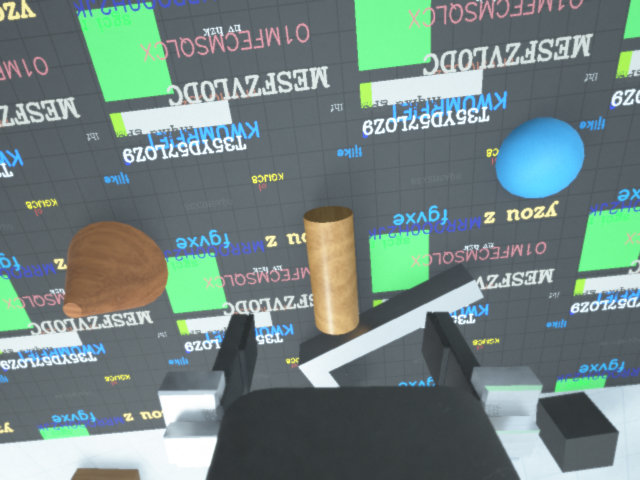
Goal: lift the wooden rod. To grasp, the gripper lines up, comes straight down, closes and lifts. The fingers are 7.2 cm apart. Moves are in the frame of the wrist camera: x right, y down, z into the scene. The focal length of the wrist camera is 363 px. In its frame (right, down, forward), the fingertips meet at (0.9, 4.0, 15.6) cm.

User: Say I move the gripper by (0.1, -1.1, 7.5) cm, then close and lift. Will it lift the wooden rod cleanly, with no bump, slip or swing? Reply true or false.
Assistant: false
